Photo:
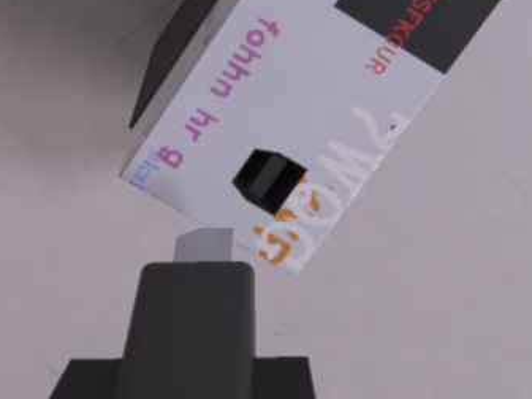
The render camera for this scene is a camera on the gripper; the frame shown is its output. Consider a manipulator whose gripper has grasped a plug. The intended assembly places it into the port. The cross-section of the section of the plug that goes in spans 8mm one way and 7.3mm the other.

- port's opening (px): (267, 179)
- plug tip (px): (206, 254)
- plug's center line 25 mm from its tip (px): (190, 392)
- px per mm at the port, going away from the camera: 6.7
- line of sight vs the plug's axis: 34°
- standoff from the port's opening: 7.0 mm
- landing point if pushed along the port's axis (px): (209, 224)
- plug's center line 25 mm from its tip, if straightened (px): (190, 392)
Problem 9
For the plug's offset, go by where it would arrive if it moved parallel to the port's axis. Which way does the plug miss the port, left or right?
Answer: left
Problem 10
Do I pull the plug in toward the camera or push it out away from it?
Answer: Pull it in toward the camera, 7.4 mm.
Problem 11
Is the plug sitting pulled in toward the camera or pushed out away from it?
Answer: Pushed out away from the camera, 7.4 mm.
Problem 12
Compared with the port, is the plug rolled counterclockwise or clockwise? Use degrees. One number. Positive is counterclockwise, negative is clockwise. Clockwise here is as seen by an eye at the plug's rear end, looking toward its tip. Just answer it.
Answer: 33
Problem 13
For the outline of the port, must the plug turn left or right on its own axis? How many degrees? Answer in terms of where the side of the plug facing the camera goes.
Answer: right, 33°
